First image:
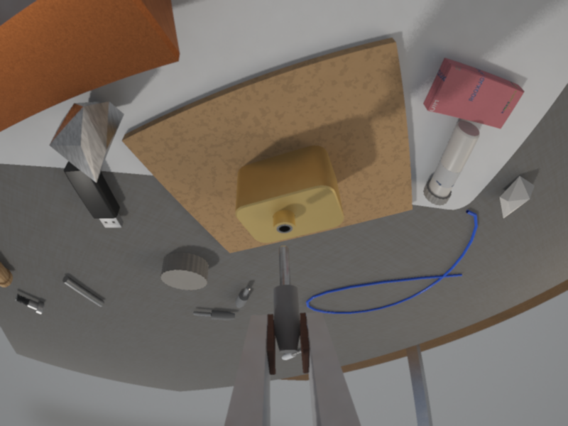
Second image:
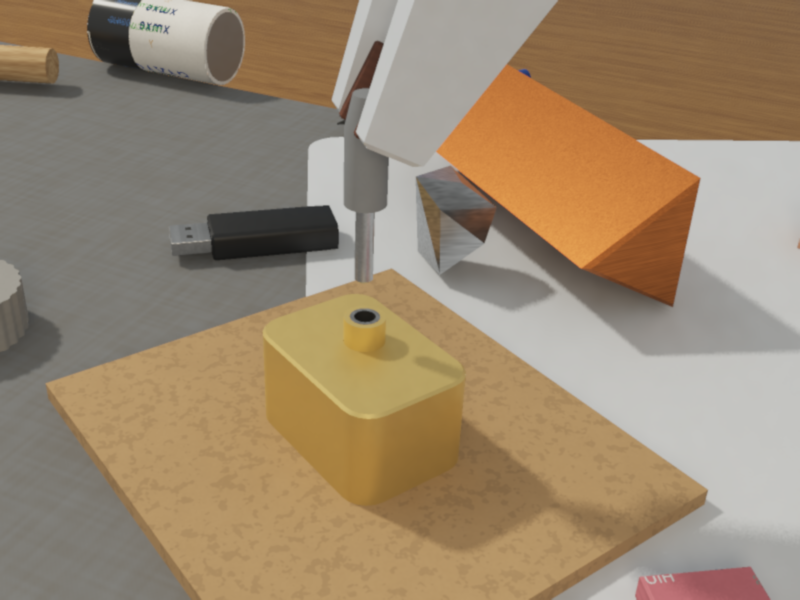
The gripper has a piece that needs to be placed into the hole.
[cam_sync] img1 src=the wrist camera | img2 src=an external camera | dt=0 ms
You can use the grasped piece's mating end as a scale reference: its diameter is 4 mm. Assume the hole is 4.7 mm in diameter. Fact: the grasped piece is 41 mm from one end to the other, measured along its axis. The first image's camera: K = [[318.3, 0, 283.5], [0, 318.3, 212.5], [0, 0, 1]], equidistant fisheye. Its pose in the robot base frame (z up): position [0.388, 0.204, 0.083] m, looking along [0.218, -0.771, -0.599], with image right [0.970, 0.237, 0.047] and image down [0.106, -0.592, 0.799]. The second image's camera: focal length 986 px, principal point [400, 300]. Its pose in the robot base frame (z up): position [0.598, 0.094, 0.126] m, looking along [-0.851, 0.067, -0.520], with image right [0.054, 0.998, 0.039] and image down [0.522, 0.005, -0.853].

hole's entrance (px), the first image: [284, 228]
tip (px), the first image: [283, 247]
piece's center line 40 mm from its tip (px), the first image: [288, 348]
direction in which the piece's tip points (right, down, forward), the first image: [-0.04, -0.80, 0.60]
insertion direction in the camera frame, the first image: [-0.05, -0.80, 0.60]
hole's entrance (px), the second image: [364, 316]
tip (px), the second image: [363, 280]
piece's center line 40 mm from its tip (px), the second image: [367, 99]
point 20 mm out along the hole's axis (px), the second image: [366, 234]
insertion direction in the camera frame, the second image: [-0.04, 0.85, 0.52]
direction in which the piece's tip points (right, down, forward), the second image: [-0.04, 0.86, 0.51]
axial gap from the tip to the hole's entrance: 0.0087 m
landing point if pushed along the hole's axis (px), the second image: [362, 314]
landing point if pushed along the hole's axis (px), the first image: [282, 229]
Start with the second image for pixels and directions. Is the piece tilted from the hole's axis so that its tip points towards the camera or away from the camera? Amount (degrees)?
towards, 1°
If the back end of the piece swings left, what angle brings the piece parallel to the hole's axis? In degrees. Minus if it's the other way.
0
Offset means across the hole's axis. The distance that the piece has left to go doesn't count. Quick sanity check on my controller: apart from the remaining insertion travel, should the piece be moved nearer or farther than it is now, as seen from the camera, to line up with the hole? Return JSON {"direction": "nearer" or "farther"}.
{"direction": "nearer"}
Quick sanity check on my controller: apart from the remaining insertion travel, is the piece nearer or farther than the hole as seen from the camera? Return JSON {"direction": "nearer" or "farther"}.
{"direction": "farther"}
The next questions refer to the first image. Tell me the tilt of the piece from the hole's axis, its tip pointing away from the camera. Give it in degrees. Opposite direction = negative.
0
